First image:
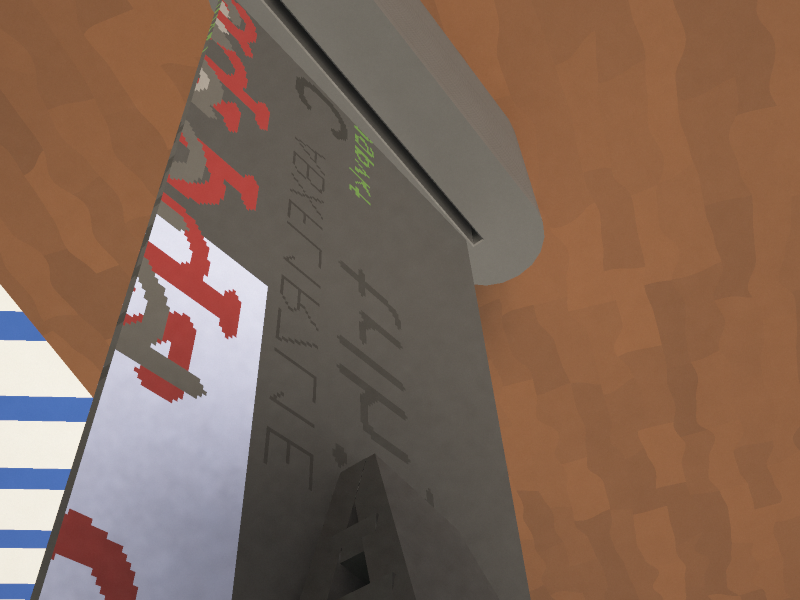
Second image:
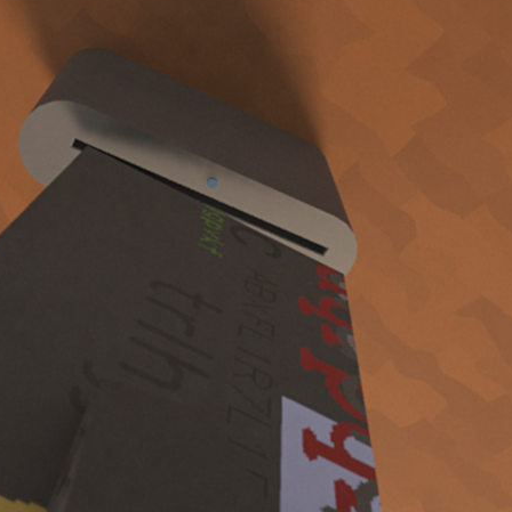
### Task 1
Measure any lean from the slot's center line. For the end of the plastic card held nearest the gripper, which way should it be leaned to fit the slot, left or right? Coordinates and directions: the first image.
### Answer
left
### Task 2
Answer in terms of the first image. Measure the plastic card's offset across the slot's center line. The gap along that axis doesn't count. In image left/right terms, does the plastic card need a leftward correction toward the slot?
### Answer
No
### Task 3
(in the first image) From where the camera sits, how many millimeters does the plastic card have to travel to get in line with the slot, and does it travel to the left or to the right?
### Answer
2 mm, to the right
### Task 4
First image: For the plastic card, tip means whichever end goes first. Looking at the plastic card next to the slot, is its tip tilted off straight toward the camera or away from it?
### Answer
Its tip is tilted off toward the camera.
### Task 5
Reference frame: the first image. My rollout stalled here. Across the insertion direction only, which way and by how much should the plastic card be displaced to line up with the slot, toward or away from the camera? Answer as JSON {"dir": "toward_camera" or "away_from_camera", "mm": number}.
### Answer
{"dir": "away_from_camera", "mm": 1}
